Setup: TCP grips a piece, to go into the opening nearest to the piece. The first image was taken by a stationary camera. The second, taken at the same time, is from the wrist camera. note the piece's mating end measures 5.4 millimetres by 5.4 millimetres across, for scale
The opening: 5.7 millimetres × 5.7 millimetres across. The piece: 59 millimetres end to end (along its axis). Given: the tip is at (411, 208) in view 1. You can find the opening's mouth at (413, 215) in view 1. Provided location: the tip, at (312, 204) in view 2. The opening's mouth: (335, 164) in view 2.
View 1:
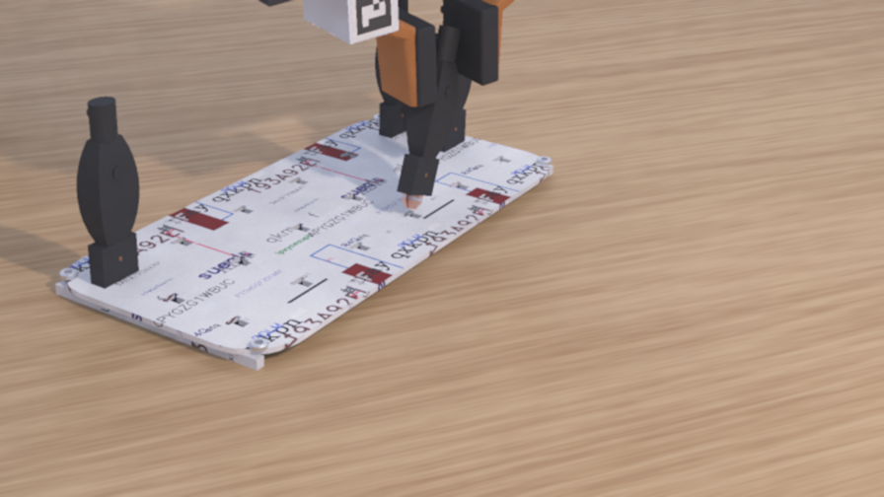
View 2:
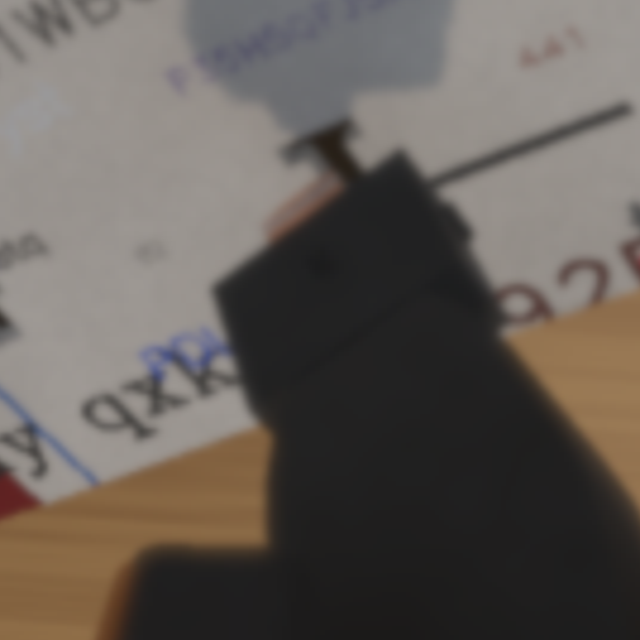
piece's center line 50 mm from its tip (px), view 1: (444, 55)
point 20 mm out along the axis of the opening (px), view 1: (414, 157)
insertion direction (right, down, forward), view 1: [-0.03, 0.90, 0.44]
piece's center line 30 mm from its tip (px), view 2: (449, 524)
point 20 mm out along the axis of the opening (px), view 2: (306, 411)
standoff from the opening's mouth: 2.8 mm
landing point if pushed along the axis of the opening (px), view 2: (316, 173)
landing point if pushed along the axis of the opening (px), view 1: (410, 216)
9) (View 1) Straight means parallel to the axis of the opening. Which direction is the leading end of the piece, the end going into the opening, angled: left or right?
left
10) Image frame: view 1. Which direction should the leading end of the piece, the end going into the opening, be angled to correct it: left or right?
right
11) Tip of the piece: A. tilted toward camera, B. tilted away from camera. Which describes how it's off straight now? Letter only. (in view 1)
A
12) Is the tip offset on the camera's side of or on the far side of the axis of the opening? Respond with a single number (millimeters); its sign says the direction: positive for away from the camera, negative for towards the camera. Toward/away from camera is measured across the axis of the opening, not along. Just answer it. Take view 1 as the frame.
-1.3
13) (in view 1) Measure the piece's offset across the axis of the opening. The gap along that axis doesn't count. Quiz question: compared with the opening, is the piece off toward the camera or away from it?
Toward it
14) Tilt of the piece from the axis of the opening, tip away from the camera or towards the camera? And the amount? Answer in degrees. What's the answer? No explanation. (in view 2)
away, 14 deg
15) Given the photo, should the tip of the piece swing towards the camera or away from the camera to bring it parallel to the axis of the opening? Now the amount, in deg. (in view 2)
towards, 14 deg
